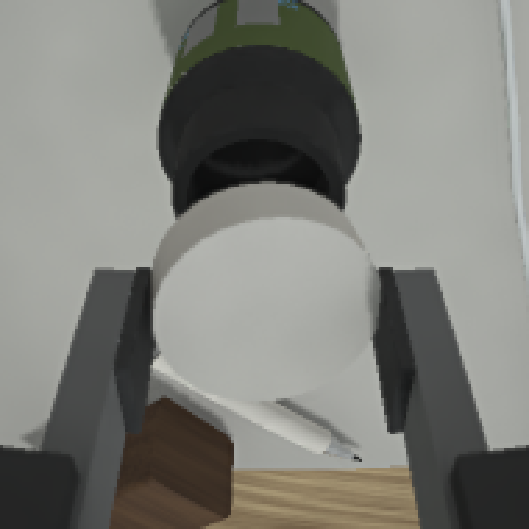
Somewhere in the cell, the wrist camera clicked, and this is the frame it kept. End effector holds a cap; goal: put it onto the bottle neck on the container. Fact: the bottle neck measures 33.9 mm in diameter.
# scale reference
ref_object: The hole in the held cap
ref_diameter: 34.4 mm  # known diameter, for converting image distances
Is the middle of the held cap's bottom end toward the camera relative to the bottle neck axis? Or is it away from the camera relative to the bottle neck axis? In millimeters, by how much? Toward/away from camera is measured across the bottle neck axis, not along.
Away, 5 mm
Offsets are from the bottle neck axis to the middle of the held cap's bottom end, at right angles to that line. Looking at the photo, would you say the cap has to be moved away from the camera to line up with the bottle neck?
No
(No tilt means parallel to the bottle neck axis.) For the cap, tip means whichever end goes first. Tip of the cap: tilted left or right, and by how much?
Left by 9°
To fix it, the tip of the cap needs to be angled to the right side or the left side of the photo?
It needs to be angled to the right side.
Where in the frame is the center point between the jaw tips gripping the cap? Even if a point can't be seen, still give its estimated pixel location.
[264, 301]
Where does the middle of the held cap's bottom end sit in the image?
[258, 277]
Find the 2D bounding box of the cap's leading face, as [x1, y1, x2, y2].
[151, 181, 361, 358]
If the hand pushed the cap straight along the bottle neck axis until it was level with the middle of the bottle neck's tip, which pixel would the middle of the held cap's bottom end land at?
[259, 220]
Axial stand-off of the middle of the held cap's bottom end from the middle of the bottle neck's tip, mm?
17 mm
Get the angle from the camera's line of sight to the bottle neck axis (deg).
35°
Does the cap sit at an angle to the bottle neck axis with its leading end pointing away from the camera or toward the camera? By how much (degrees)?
Away, 7°
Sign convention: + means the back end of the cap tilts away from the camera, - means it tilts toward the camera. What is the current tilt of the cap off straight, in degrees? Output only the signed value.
-7
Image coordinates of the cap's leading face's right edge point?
[362, 267]
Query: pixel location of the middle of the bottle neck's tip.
[258, 201]
